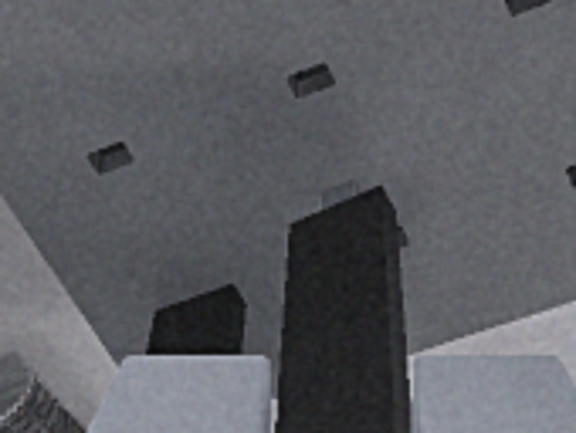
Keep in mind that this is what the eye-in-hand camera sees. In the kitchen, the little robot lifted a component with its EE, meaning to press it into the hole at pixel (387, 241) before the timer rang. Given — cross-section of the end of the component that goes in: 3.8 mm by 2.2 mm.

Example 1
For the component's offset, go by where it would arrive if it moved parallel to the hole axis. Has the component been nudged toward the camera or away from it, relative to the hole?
Toward it
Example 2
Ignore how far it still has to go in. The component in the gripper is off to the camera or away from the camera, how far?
To the camera, 9.7 mm.
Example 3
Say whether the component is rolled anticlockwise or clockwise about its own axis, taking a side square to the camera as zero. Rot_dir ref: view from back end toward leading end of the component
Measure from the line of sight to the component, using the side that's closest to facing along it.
Anticlockwise
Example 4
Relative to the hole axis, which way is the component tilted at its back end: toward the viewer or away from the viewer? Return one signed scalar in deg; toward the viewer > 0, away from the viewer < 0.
0
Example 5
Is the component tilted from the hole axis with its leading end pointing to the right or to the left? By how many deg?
0°
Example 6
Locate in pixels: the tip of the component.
[342, 193]
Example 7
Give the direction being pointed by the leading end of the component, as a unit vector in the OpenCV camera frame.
[0.00, -0.54, 0.84]
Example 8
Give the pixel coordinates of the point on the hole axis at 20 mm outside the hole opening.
[396, 361]
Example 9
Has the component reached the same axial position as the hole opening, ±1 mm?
No
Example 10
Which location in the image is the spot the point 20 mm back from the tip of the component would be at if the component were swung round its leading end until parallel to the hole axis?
[344, 316]
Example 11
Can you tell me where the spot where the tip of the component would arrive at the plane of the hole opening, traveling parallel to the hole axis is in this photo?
[342, 165]
